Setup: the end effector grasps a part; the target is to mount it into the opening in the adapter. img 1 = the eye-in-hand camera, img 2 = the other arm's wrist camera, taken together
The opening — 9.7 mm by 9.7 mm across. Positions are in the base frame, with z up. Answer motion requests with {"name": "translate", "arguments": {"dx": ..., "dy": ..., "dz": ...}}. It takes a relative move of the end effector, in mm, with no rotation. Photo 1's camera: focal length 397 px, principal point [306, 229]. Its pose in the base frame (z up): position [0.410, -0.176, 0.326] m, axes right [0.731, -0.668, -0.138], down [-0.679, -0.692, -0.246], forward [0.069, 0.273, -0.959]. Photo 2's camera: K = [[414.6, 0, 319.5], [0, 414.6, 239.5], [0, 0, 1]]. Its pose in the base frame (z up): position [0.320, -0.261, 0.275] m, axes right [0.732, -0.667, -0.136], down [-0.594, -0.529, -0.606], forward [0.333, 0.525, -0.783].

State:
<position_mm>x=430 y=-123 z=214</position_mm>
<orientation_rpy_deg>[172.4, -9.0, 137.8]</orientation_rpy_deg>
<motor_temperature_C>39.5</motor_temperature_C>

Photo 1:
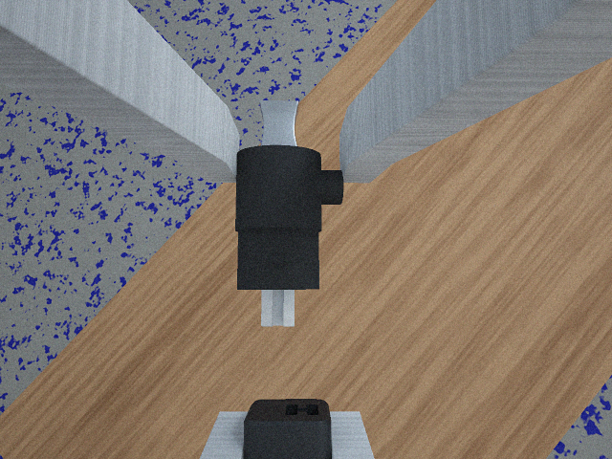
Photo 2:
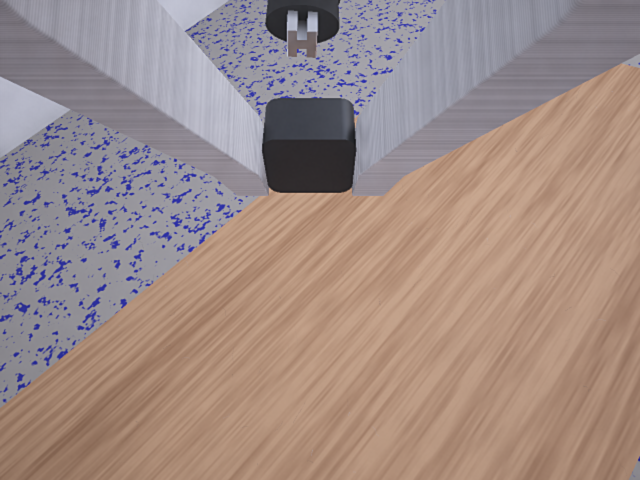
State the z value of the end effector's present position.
214
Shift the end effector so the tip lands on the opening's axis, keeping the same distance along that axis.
{"name": "translate", "arguments": {"dx": 5, "dy": -3, "dz": -9}}
